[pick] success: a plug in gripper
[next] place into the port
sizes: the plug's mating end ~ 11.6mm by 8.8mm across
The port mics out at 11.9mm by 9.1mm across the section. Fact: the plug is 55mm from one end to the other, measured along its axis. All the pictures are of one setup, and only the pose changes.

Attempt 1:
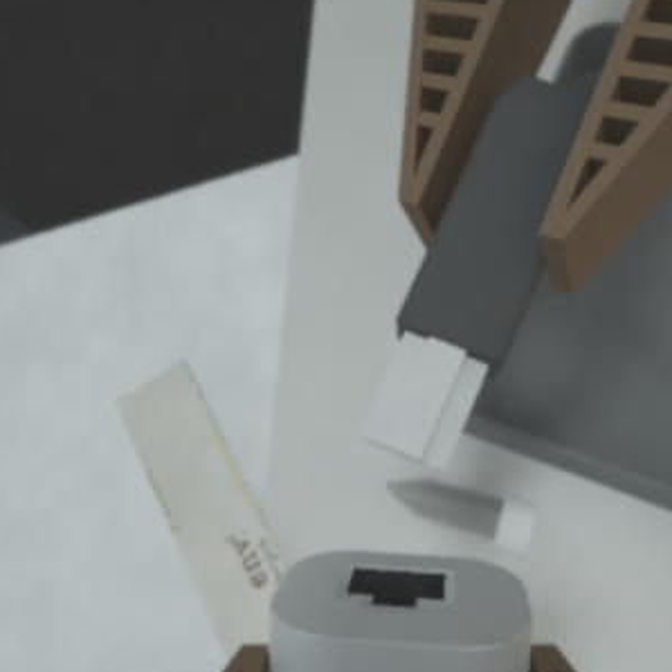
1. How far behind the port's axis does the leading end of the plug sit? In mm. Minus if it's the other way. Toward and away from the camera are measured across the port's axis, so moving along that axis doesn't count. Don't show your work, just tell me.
+6.3
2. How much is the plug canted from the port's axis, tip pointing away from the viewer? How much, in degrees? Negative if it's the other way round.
-21
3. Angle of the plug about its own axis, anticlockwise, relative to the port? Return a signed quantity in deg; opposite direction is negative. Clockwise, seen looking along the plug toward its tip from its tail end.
-1
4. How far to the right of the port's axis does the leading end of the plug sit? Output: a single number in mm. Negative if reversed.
0.0
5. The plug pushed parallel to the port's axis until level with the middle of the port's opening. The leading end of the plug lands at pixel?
(398, 561)
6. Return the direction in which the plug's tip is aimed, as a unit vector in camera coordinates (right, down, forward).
[-0.40, 0.90, -0.17]

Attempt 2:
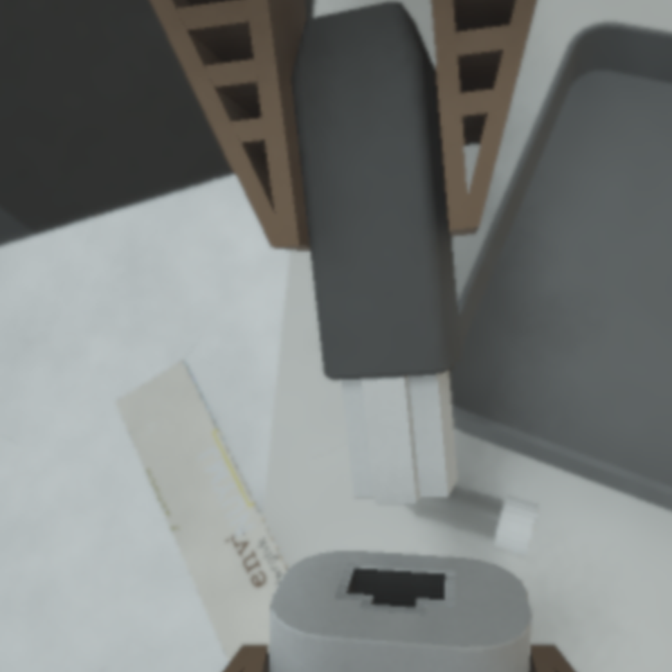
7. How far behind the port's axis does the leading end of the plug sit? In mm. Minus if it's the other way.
+1.4
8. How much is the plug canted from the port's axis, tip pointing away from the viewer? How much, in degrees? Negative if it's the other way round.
-2
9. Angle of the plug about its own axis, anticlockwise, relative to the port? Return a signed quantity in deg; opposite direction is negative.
-10
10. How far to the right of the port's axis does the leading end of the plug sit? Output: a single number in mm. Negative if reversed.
+0.8
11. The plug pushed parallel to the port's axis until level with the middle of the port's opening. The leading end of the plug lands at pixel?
(404, 578)
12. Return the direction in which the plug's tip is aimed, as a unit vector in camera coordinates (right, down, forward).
[0.10, 0.99, 0.14]

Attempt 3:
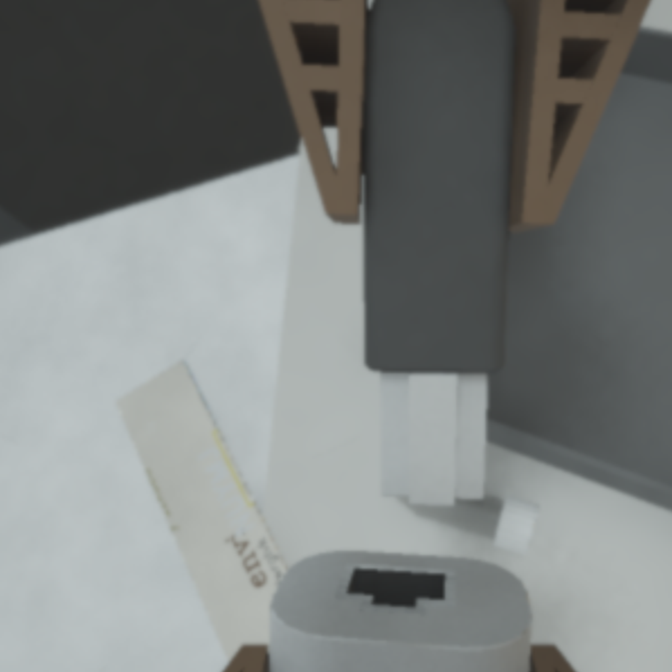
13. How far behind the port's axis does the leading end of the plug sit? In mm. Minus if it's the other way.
-2.1
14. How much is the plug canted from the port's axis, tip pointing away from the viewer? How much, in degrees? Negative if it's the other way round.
+2
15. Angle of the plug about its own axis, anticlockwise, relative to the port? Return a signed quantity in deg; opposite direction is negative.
+1
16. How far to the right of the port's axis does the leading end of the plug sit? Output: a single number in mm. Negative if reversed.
+3.8
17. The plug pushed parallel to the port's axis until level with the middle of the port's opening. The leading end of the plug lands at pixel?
(428, 593)
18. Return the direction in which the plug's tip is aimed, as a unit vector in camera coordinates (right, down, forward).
[0.00, 0.98, 0.21]

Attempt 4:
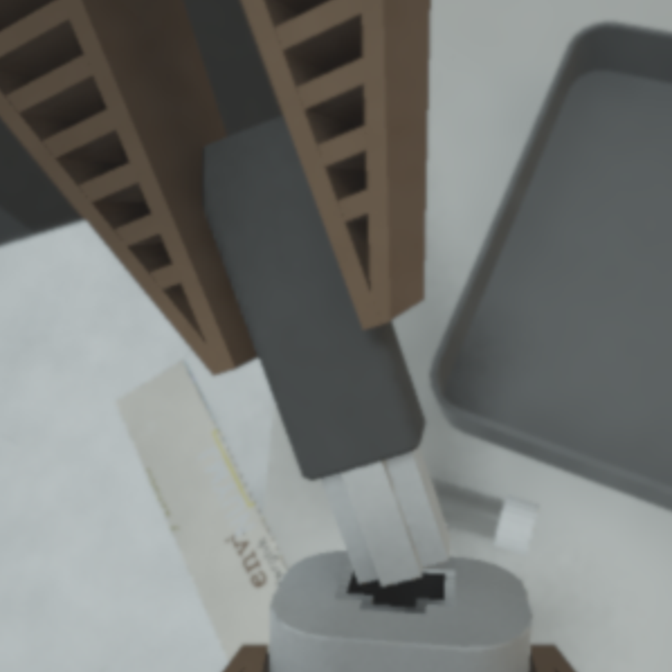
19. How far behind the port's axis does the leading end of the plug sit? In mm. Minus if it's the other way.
+1.9
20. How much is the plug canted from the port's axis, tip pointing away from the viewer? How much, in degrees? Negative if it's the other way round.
-1
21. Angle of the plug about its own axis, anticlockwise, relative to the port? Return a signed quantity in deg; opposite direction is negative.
-1
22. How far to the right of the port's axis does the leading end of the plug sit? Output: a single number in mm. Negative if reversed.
+1.0
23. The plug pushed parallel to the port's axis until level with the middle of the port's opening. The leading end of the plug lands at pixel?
(405, 576)
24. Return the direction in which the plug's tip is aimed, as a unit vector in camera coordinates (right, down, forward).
[0.32, 0.94, 0.14]

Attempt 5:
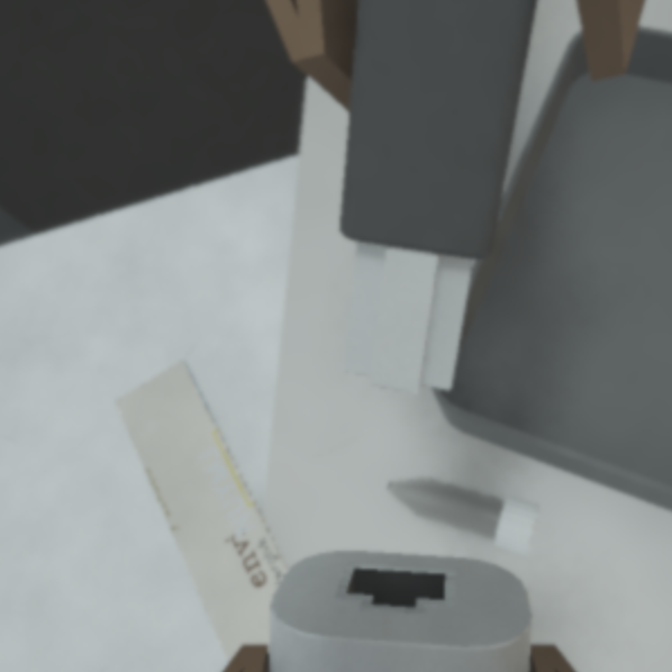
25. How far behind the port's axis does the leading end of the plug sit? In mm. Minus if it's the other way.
-4.4
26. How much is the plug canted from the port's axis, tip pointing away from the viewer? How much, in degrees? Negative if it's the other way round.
+14
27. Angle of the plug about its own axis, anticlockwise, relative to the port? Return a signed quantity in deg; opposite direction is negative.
-2
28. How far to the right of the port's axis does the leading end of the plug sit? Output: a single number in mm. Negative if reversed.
-0.3
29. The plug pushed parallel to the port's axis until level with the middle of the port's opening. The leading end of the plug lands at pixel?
(394, 601)
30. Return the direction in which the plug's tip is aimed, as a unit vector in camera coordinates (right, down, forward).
[-0.12, 0.90, 0.41]

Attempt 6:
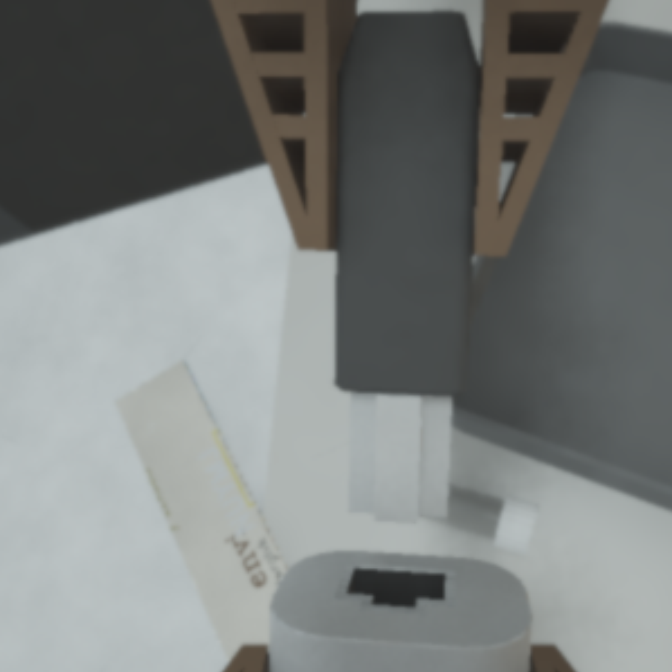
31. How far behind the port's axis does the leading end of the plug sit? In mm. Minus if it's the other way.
0.0
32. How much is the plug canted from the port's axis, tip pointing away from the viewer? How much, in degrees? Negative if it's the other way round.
0
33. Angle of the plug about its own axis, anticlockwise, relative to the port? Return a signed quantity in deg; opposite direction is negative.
0
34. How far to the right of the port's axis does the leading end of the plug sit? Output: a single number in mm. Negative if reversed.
0.0
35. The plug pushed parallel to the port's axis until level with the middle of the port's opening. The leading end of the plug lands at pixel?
(397, 583)
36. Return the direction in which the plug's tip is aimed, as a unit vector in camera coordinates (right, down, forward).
[-0.03, 0.98, 0.17]

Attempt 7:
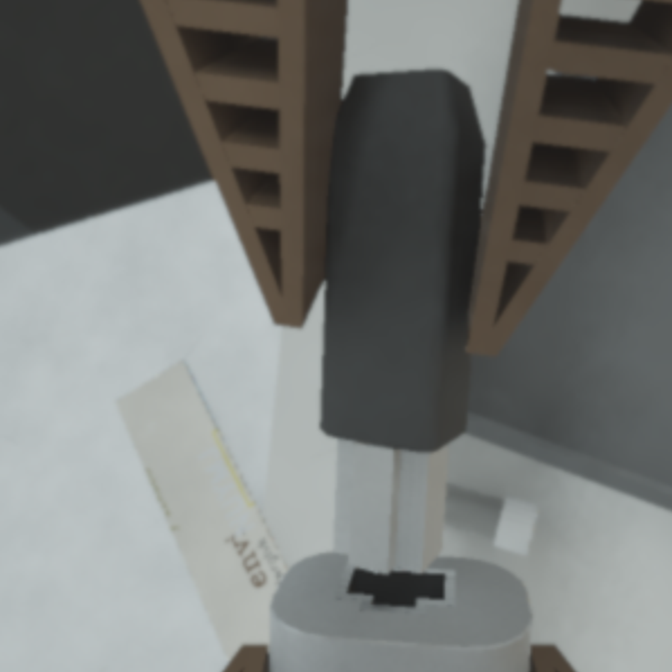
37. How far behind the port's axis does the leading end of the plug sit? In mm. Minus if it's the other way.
-1.0
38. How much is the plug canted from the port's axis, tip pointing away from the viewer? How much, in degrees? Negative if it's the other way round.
-1
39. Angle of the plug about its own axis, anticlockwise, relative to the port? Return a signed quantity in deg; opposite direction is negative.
-19
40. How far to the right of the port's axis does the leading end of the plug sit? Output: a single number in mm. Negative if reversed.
-1.3
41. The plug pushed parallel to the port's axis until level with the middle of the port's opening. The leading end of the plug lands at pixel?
(386, 587)
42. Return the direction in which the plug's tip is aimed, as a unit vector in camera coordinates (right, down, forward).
[-0.05, 0.99, 0.16]

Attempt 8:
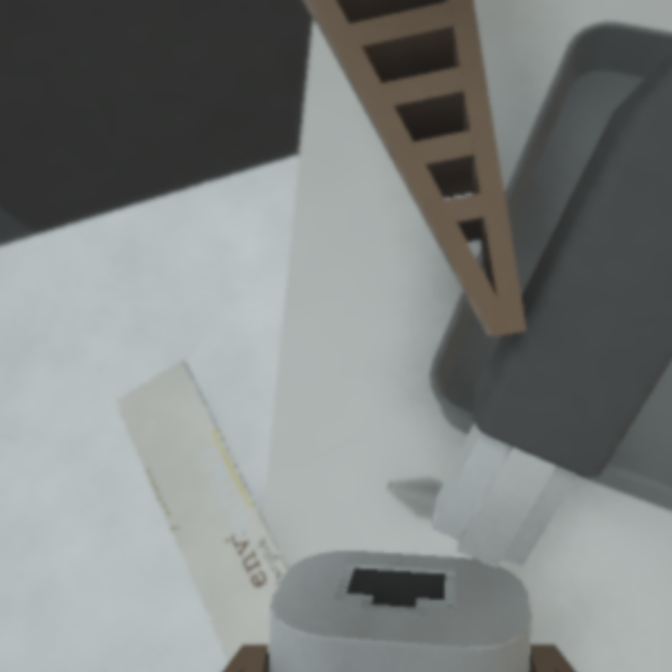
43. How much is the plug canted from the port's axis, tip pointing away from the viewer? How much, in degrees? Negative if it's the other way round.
+13
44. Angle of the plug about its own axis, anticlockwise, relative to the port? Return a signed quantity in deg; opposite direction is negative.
0
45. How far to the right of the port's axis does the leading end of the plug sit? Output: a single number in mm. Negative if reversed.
+9.5
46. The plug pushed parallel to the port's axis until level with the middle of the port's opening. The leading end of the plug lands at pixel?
(474, 588)
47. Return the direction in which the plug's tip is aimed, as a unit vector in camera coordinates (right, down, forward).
[-0.37, 0.85, 0.39]
